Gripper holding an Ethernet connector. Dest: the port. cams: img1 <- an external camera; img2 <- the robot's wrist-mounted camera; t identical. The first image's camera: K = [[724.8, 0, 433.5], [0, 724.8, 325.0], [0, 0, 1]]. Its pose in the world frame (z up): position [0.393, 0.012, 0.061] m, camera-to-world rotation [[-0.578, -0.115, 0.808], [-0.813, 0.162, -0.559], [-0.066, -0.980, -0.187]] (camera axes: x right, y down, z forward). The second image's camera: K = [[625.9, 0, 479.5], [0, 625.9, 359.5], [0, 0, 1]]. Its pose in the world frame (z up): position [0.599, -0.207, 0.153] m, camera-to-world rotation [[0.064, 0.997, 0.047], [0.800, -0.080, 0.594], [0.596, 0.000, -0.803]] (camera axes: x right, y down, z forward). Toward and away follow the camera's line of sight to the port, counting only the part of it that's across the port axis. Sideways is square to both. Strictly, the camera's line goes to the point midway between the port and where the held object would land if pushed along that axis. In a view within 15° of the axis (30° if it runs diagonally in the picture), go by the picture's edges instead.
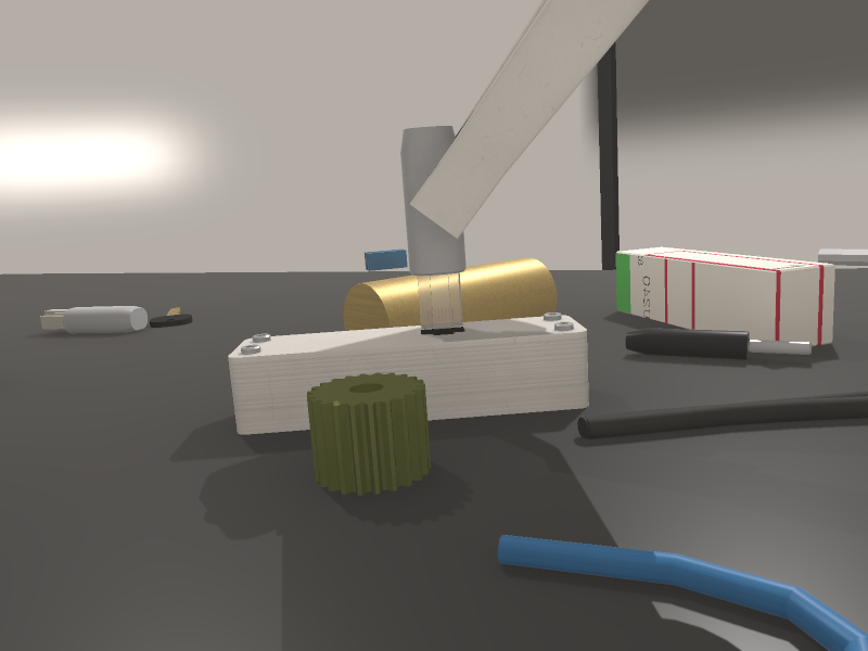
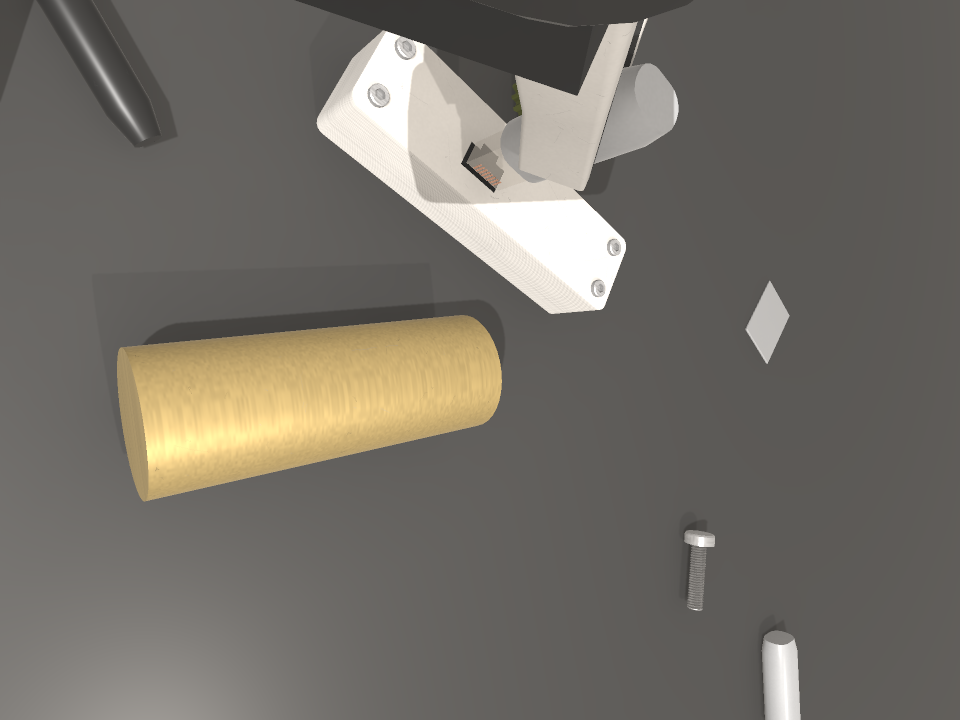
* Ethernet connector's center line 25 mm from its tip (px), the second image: (553, 140)
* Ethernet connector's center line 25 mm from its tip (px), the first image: (435, 236)
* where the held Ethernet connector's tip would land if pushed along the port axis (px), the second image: (483, 168)
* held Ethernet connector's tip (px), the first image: (441, 325)
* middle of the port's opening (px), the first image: (442, 330)
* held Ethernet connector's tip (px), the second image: (486, 167)
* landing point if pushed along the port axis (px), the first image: (442, 330)
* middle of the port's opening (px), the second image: (483, 167)
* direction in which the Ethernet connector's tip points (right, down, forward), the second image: [-0.60, 0.00, 0.80]
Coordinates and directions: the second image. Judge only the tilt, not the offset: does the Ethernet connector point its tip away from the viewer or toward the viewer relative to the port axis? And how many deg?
0°
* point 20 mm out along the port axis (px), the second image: (533, 146)
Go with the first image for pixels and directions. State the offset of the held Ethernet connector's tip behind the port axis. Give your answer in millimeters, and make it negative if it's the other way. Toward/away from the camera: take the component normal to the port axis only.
0
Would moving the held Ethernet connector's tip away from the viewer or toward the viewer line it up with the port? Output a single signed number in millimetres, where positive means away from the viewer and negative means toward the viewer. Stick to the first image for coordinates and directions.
0
